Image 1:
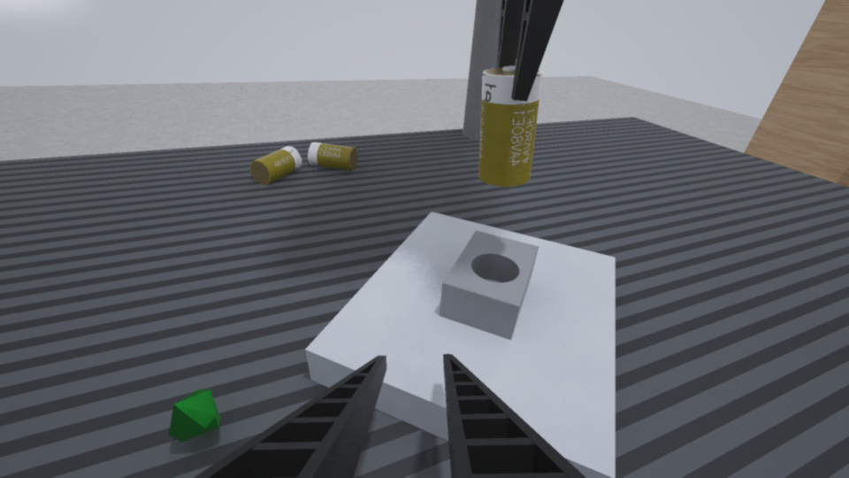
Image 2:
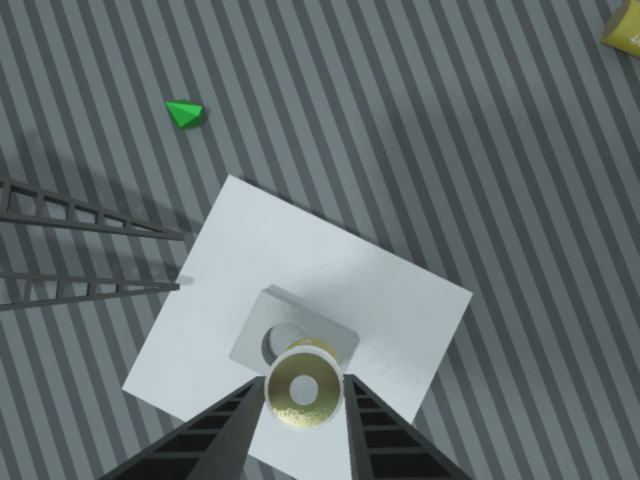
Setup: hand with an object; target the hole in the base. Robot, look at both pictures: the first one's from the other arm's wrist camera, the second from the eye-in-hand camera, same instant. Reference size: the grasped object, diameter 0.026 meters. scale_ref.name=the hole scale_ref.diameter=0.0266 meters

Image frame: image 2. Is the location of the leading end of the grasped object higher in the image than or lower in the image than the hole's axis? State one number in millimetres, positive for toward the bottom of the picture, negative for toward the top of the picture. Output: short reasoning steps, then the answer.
Tip at (309, 368), hole at (286, 347)
Gap along the axis ≈ 47.3 mm
Pushed straight in, it lands at (313, 348)
Its miss has a component of 0.5 px toward the bottom of the picture
Scale that way ≈ 1.9 px/mm
Offset = 0.5 / 1.9 = 0.3 mm
Answer: 0.3

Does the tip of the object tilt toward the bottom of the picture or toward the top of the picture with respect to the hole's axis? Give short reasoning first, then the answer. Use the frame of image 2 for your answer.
Tip at (309, 368)
50 mm back along its center line: (304, 389)
If it were straight, that would be at (302, 403)
The difference has a component of 14.0 px toward the top of the picture
At about 3.17 px/mm, that's 14.0 / 3.17 = 4.4 mm
Its rear end leans asin(4.4 / 50) = 5° that way, so its tip points toward the bottom of the picture
Answer: Down
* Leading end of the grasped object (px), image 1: (503, 176)
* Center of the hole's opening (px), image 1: (495, 267)
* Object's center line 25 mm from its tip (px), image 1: (507, 127)
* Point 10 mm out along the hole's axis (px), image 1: (498, 252)
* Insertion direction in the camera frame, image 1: [-0.05, 0.83, 0.55]
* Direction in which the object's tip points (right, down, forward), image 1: [0.04, 0.84, 0.55]
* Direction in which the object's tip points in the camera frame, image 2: [0.01, 0.14, 0.99]
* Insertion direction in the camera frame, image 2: [0.02, 0.05, 1.00]
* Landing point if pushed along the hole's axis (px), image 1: (490, 252)
